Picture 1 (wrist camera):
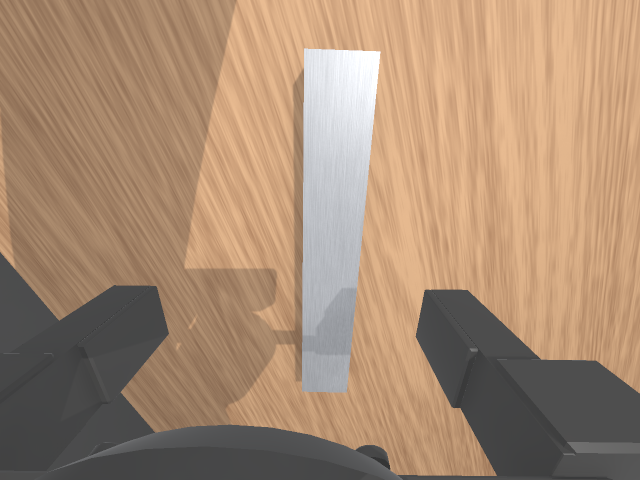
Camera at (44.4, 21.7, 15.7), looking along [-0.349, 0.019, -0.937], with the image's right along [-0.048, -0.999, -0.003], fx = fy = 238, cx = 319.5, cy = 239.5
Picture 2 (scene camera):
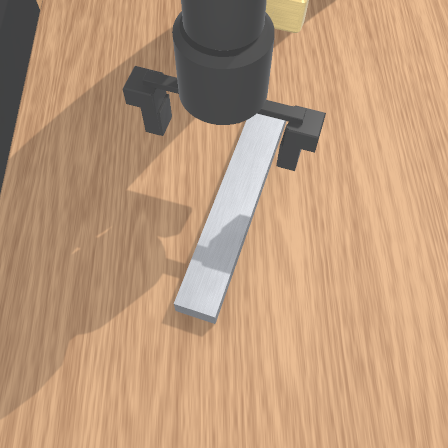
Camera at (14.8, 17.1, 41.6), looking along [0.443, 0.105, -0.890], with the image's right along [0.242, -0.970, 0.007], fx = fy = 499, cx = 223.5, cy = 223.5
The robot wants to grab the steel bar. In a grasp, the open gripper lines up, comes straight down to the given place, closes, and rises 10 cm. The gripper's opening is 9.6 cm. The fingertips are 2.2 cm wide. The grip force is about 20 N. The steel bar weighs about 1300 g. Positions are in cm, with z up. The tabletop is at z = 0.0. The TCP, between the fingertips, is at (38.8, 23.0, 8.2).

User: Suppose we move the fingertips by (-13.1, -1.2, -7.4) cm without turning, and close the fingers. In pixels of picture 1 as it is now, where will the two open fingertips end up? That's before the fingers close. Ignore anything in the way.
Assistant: (273, 383) and (385, 384)

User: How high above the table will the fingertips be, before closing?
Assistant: 0.9 cm

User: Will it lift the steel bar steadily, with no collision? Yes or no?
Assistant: No
